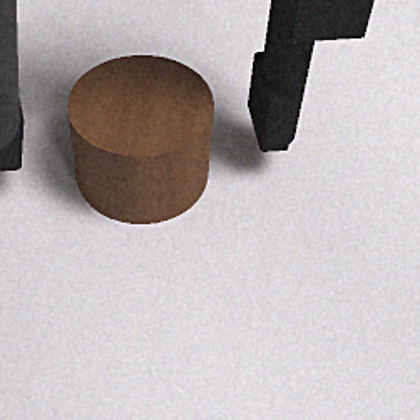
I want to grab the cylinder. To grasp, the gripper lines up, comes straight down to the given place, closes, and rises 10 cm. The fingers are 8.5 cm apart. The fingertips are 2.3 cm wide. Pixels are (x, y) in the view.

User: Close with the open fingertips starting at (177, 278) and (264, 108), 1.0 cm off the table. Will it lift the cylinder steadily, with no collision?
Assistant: No
